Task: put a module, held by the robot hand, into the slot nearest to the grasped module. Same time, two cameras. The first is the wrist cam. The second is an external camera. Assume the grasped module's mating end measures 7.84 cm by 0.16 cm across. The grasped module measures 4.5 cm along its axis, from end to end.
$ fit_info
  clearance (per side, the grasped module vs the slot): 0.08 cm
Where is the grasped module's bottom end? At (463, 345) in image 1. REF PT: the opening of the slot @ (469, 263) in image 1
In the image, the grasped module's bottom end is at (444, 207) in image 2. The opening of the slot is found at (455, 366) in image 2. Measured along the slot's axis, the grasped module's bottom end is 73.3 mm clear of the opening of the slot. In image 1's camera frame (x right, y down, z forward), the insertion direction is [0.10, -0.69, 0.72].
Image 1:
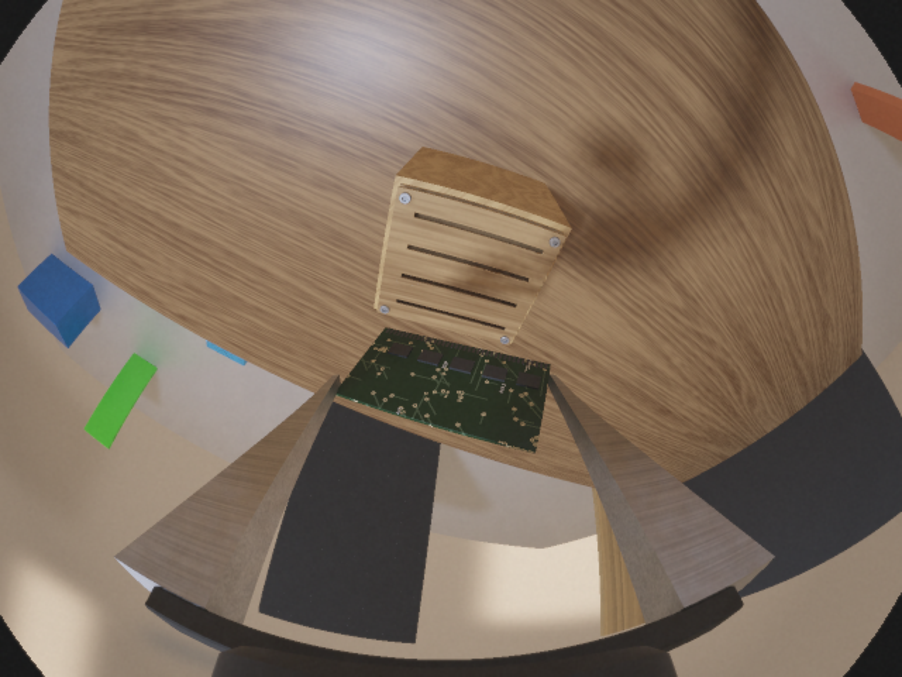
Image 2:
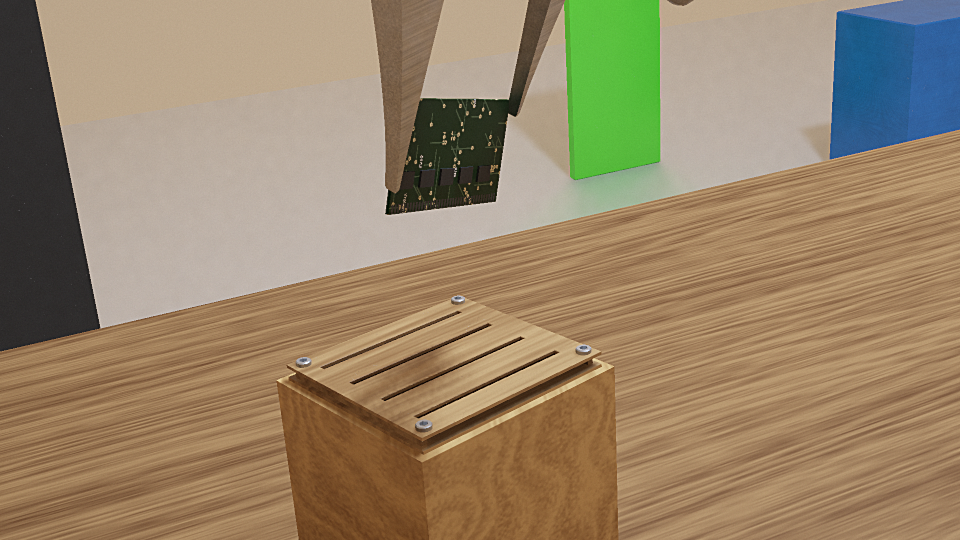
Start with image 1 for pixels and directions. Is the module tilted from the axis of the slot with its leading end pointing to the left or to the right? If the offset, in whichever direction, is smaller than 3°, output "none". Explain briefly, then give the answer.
Leading end at (463, 345)
30 mm back along its center line: (441, 394)
If it were straight, that would be at (459, 400)
The difference has a component of 18.9 px to the left
At about 2.61 px/mm, that's 18.9 / 2.61 = 7.2 mm
Its rear end leans asin(7.2 / 30) = 14° that way, so its leading end points to the right
So: right
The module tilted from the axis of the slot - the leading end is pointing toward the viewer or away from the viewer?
away
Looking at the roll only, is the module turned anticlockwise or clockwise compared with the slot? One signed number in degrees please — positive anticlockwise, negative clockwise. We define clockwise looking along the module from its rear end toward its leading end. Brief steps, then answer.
Across its leading end, its midline runs from (389, 329) to (546, 364)
Matched to the slot, that would run from (389, 312) to (539, 379)
So it's rolled about 15° anticlockwise
So: 15
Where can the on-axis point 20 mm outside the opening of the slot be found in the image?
(468, 280)
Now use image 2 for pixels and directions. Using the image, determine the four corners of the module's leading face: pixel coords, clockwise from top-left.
(387, 214), (490, 201), (493, 202), (391, 214)
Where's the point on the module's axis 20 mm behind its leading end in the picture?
(450, 159)
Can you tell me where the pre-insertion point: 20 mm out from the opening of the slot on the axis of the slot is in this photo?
(452, 325)
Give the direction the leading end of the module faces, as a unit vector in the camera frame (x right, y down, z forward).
[-0.13, 0.97, 0.22]
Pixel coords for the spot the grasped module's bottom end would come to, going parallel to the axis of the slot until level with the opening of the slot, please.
(456, 367)
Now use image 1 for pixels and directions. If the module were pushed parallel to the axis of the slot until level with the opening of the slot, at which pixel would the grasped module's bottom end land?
(470, 262)
